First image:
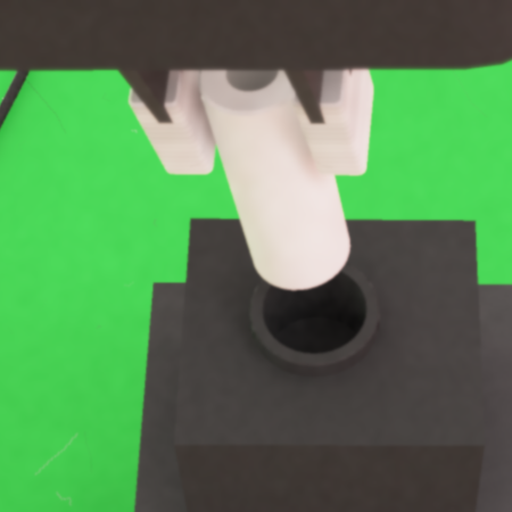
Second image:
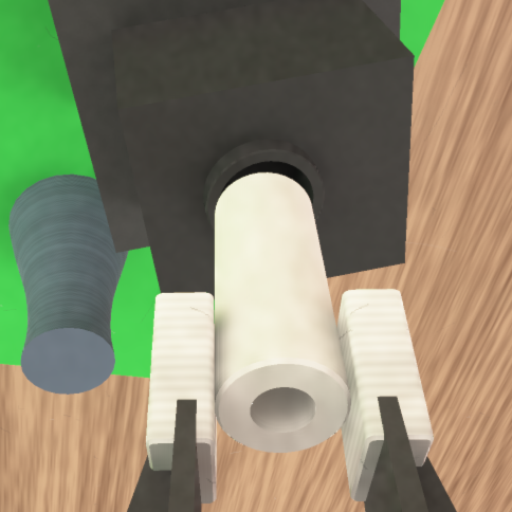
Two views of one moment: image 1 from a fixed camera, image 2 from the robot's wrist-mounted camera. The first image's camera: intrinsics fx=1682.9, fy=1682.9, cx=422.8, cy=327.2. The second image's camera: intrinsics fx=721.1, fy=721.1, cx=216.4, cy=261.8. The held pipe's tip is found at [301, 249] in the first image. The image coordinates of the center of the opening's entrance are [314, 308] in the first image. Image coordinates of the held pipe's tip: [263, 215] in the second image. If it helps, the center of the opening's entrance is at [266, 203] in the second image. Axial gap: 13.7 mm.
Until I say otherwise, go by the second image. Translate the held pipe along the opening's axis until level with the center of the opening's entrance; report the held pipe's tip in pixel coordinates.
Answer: [252, 182]

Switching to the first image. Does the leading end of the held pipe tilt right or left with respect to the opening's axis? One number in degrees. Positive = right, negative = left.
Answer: 8

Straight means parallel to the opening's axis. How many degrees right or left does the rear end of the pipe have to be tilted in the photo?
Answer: 8° right.

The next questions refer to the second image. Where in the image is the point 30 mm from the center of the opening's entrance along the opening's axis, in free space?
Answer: [294, 283]

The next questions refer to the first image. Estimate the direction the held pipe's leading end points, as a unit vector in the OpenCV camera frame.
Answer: [0.10, 0.56, 0.82]

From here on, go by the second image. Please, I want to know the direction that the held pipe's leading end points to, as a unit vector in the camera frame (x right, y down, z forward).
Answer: [0.00, -0.59, 0.81]

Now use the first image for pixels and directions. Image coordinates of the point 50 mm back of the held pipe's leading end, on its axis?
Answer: [258, 93]

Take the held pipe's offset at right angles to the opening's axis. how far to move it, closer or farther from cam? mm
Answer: closer, 7 mm

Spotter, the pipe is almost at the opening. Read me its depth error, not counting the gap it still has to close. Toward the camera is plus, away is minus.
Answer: -7 mm

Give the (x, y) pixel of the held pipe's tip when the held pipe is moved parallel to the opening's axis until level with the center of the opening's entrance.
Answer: [302, 284]

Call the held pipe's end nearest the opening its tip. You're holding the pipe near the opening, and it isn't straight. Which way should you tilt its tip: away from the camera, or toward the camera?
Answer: away

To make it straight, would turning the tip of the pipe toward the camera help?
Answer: No

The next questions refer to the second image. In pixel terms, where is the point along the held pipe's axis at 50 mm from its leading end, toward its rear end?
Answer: [280, 382]

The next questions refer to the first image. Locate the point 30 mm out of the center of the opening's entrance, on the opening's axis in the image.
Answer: [311, 230]
